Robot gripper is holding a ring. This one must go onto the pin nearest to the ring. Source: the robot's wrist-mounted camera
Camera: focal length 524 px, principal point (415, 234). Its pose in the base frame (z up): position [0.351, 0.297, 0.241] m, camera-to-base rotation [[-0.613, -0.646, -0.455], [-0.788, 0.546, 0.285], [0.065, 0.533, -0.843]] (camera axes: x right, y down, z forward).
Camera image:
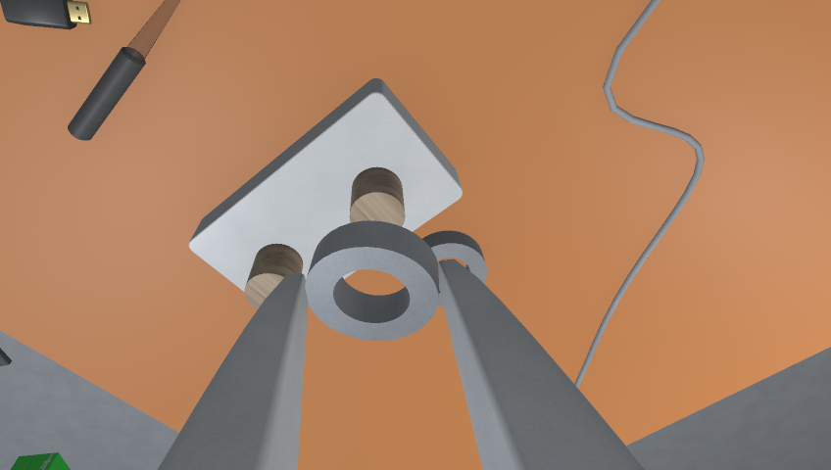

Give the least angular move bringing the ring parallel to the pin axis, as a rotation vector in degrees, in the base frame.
[9, 2, 0]
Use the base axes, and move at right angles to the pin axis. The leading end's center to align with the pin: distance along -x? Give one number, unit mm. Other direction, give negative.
6.3
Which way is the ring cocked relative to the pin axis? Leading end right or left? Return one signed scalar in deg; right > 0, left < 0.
6
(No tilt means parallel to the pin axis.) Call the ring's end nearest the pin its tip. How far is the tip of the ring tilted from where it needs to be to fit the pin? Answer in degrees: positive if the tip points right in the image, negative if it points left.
+6°
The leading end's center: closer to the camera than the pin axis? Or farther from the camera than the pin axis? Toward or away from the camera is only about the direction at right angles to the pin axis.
Closer
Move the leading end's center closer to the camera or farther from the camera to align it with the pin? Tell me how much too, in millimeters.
7.7 mm farther
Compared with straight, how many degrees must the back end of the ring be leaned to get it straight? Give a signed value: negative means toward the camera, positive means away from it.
-7°
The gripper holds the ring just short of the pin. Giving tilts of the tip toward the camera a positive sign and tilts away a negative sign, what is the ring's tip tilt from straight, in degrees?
+7°
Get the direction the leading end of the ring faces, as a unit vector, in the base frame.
[0.03, -0.16, -0.99]
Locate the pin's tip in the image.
(377, 216)
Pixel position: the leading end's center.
(375, 269)
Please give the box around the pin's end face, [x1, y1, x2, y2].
[349, 192, 405, 240]
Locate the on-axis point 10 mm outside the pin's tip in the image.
(377, 229)
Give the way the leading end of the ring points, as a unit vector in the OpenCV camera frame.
[0.05, -0.63, 0.77]
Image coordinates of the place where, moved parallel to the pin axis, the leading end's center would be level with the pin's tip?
(375, 200)
